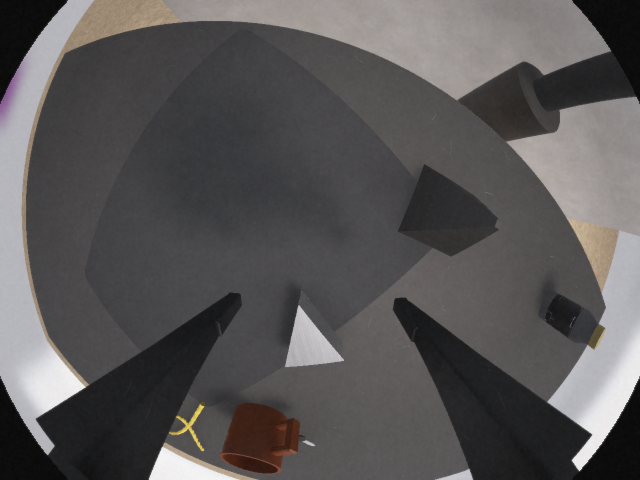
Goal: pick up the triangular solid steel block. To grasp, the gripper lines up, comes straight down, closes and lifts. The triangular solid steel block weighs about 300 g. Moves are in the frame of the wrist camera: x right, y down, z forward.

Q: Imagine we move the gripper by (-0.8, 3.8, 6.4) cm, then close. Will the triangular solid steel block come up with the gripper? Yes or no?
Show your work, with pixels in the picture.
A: Open fingertips: (262, 322) and (355, 326)
Their height above the table: 1.0 cm
Way in: clear.
The fingers overlap it by 1.6 cm from their tips.
Width at the pads: 2.7 cm
Once gripped, the pads press on it about 25° from head-on.
Weight: about 300 g
Center of mass: (310, 337), 1.0 cm horizontally from the middle of where it's gripped
The pads can hold that.
Answer: Yes

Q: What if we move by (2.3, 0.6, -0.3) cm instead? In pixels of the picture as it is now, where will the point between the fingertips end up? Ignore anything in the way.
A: (364, 317)

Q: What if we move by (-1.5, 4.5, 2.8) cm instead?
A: (295, 353)

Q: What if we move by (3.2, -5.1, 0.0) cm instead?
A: (382, 200)

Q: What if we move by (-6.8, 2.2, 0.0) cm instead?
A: (199, 333)

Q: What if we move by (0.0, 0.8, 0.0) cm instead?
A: (317, 319)

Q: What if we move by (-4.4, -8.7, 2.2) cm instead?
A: (249, 153)

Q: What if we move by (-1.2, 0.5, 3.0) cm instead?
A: (299, 297)

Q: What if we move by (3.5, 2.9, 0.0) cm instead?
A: (381, 352)
